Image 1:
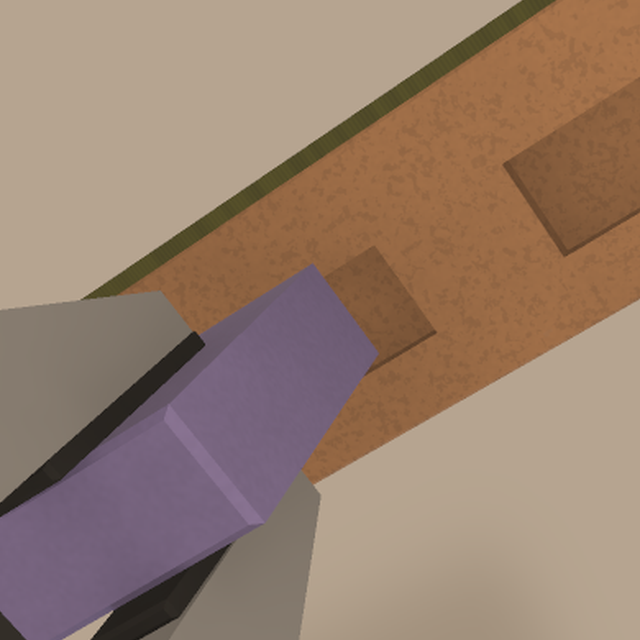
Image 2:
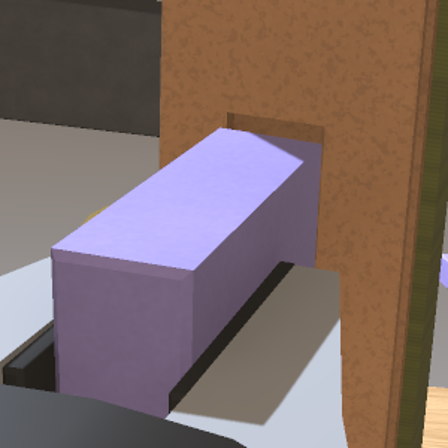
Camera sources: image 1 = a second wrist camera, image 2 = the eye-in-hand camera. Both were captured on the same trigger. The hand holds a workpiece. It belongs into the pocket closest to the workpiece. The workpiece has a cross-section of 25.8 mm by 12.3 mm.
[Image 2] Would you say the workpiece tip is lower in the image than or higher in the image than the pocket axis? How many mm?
Higher, 1 mm
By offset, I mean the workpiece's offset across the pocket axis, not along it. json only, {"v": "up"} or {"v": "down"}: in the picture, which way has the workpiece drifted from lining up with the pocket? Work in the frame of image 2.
{"v": "up"}
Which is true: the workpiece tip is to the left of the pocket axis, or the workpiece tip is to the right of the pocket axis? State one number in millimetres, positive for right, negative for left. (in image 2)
4
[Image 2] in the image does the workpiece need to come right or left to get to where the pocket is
left
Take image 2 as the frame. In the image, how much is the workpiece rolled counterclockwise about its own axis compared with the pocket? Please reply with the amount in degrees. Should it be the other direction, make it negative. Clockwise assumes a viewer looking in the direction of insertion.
-1
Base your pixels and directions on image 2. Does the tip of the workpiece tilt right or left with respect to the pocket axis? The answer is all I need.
Right
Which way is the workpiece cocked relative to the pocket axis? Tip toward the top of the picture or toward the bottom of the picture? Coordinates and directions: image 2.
Up
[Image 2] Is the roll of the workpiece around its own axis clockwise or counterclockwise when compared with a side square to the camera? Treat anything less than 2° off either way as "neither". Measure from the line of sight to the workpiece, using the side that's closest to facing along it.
Counterclockwise
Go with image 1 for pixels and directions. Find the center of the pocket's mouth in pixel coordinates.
[322, 340]
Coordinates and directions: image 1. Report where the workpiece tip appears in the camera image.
[258, 361]
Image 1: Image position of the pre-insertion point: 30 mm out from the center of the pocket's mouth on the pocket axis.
[219, 449]
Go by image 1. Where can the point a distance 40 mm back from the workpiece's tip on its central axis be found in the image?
[94, 539]
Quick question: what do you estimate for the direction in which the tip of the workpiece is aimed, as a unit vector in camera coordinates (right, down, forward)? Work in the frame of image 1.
[0.04, -0.36, 0.93]
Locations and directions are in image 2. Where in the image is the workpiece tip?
[268, 232]
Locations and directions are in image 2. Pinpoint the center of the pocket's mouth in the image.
[271, 214]
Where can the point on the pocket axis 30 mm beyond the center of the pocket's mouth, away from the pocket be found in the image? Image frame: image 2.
[186, 292]
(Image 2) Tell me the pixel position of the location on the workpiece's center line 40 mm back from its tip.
[121, 391]
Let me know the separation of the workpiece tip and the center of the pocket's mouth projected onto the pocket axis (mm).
12 mm
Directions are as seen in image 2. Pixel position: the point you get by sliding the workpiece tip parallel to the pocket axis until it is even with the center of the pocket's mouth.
[296, 206]
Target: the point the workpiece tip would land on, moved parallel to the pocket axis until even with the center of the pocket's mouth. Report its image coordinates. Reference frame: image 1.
[296, 325]
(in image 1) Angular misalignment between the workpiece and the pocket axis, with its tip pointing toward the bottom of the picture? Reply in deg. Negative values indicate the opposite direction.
1
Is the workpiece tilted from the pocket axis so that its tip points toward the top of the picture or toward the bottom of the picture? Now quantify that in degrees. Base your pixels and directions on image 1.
Down, 1°
